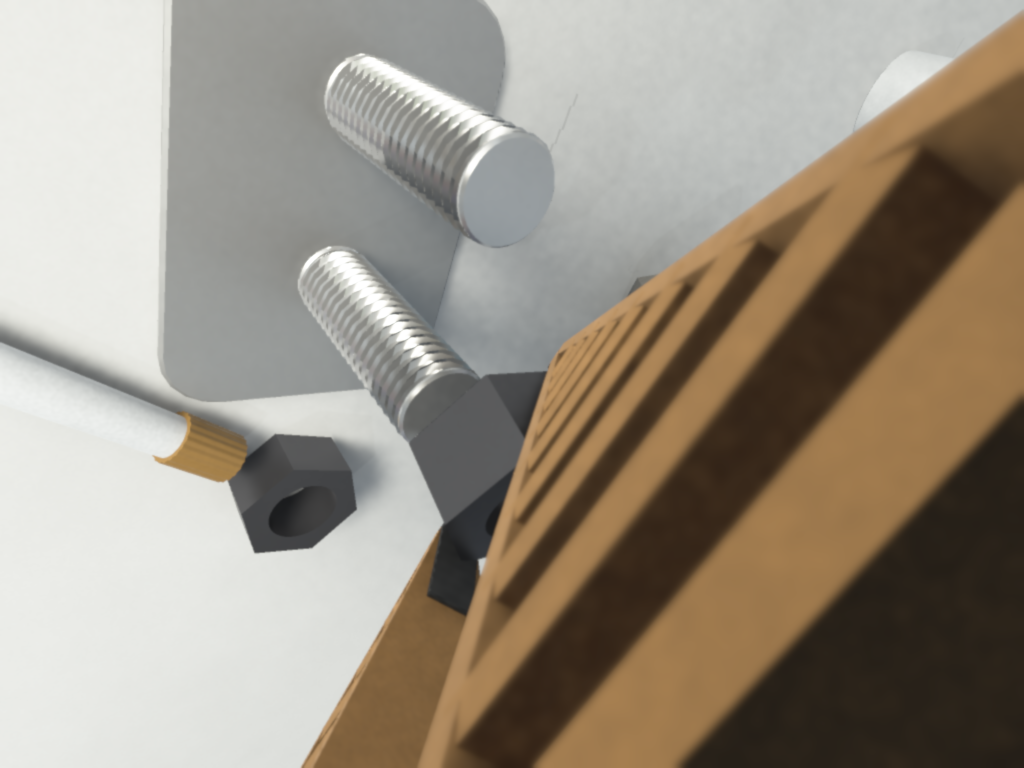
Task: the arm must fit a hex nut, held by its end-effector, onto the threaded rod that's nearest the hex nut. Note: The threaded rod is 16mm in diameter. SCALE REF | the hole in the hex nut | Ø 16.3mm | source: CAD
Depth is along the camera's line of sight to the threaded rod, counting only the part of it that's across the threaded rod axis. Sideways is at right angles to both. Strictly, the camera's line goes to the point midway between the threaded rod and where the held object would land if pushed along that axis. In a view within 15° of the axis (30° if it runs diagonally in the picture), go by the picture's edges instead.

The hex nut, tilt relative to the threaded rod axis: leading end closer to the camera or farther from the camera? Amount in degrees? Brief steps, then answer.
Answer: If it were straight, the hex nut would be seen about 54° from end-on
It's seen about 60° from end-on
Its back end leans 60 - 54 = 6° farther from the camera, so its leading end points closer to the camera
=> 6 degrees closer
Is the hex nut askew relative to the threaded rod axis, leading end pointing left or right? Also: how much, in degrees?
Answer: 11 degrees right
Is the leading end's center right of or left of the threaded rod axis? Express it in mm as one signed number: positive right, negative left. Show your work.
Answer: Leading end at [496, 430], threaded rod at [444, 410]
Gap along the axis ≈ 9.2 mm
Pushed straight on, it lands at [465, 396]
Its miss has a component of 25.9 px right
Scale that way ≈ 6.23 px/mm
Offset = 25.9 / 6.23 = 4.2 mm
=> +4.2
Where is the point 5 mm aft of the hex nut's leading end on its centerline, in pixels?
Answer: [511, 456]
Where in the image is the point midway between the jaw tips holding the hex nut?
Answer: [512, 457]
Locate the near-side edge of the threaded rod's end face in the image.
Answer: [423, 387]
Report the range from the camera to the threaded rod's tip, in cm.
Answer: 9.4 cm
